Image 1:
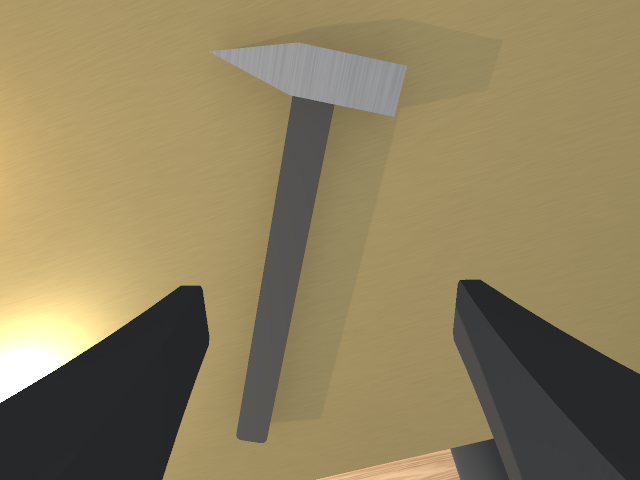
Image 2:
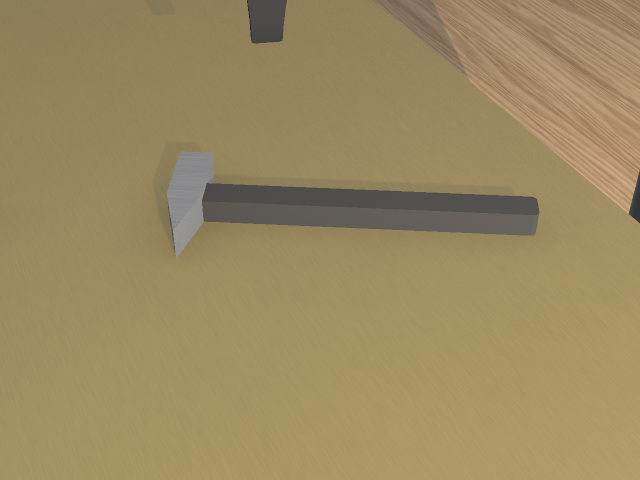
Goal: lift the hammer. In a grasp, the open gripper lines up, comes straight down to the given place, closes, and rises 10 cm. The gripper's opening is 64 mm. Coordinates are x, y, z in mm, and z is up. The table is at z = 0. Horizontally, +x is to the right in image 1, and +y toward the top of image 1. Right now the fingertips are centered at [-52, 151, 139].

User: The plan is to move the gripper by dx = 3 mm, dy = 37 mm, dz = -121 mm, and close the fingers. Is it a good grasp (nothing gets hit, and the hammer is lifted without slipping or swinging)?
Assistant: No

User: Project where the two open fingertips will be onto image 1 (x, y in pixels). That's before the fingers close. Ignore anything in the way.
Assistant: [267, 112] and [401, 108]

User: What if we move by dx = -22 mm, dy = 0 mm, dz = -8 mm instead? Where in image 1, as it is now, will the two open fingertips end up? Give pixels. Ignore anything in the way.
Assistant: [133, 297] and [366, 292]

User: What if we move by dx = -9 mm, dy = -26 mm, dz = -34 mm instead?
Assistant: [211, 325] and [393, 322]

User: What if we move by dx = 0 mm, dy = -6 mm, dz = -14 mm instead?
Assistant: [219, 304] and [440, 300]

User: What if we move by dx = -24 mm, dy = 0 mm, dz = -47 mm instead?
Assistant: [170, 243] and [349, 239]

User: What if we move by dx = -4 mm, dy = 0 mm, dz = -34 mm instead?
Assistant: [218, 257] and [413, 253]

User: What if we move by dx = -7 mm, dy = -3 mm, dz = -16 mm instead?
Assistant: [197, 291] and [415, 287]

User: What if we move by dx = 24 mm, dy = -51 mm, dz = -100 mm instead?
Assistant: [310, 295] and [436, 292]
